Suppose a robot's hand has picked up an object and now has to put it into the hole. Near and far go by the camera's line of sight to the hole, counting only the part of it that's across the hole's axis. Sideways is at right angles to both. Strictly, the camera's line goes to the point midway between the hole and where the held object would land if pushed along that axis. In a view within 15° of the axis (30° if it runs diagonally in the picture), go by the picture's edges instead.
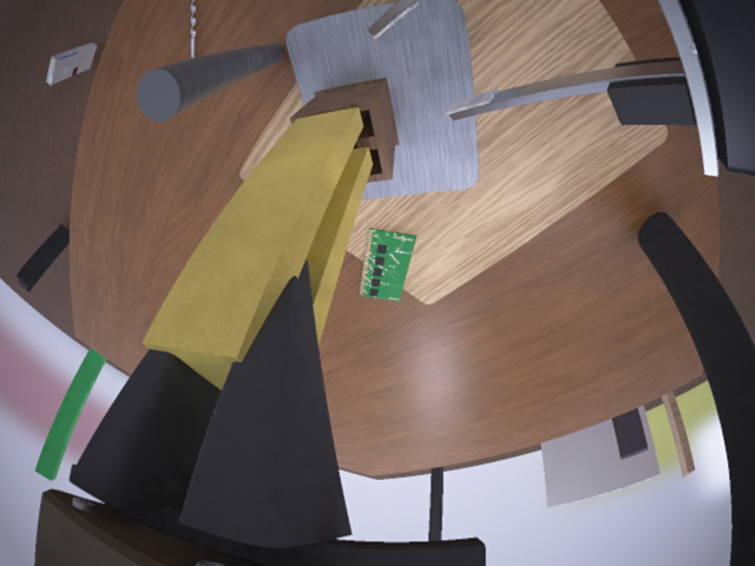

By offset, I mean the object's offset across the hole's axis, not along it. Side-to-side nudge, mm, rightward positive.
4.5 mm
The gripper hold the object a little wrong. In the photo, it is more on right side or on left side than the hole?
Left side
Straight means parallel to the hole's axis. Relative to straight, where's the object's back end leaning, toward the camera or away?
It's leaning away from the camera.
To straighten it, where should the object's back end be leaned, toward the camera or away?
It should be leaned toward the camera.
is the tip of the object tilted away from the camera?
no
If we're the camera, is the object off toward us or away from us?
toward us
